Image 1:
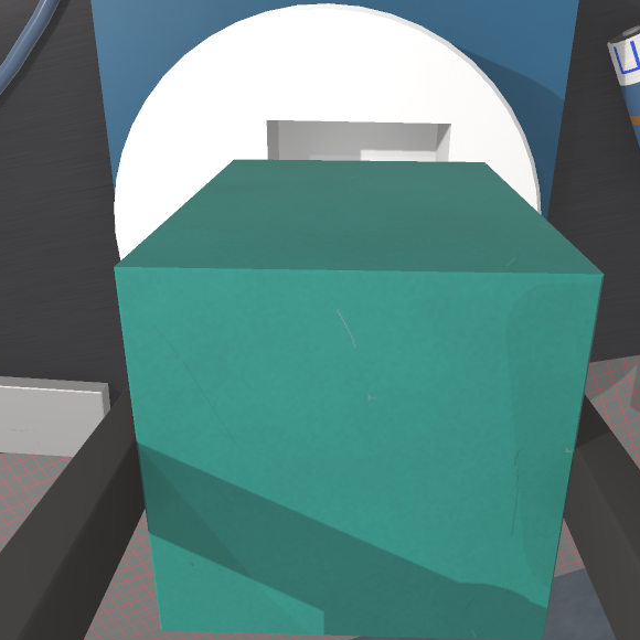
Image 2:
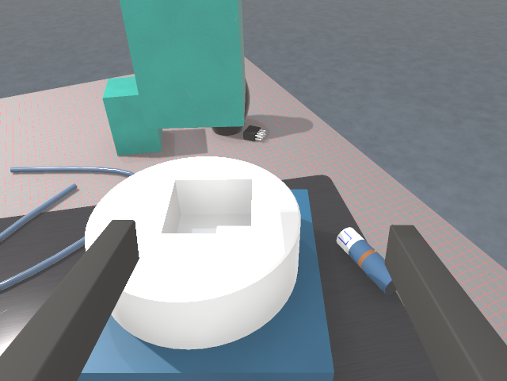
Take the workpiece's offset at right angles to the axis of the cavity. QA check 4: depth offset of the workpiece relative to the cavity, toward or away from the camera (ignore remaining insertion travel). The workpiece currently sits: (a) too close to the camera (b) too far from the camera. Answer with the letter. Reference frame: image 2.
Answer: b
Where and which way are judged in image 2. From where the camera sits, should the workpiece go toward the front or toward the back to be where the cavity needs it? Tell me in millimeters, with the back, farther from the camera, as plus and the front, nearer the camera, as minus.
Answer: -3 mm
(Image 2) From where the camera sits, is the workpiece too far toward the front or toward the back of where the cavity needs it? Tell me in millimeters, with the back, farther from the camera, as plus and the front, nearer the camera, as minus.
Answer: +3 mm
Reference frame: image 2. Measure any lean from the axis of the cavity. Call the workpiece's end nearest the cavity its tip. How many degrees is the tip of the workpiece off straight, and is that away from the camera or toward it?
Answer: 2°, toward the camera
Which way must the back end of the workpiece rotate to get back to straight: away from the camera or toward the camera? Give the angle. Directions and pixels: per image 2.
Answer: Toward the camera, 2°
